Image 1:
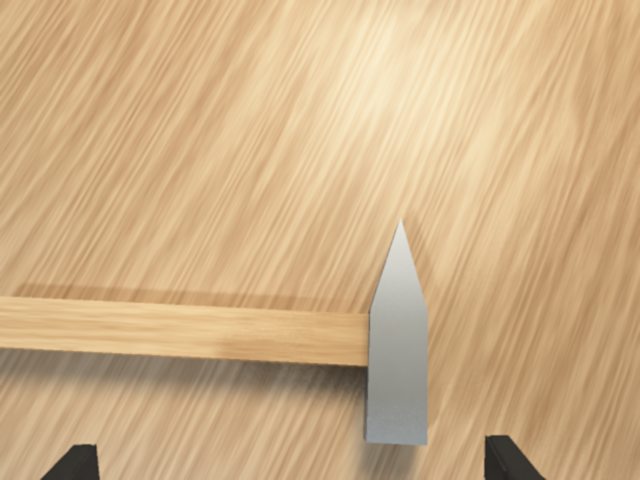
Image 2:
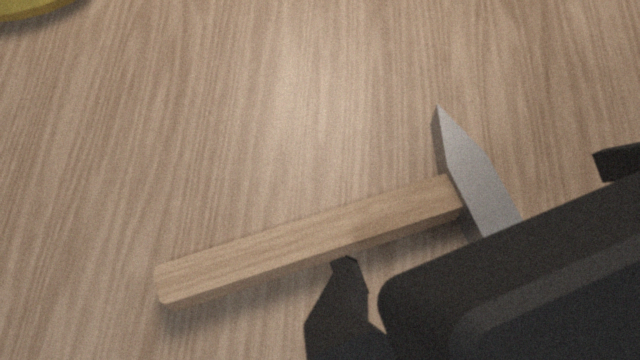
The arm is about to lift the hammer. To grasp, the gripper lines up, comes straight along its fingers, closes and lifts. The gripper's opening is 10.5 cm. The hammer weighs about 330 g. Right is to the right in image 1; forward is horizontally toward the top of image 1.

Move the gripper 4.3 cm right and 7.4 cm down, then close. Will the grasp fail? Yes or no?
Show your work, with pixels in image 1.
Open fingertips: (278, 441) and (545, 435)
Their height above the table: 1.5 cm
Way in: clear.
The fingers overlap it by 0.8 cm from their tips.
Width at the pads: 2.3 cm
Once gripped, the pads press on it head-on.
Weight: about 330 g
Center of mass: (371, 348)
The pads can hold that.
Answer: No

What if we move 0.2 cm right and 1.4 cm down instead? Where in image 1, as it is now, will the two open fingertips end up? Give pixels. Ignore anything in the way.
(122, 458) and (477, 451)

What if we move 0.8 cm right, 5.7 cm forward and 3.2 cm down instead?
(171, 279) and (471, 272)

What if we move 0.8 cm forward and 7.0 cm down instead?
(167, 421) and (436, 415)
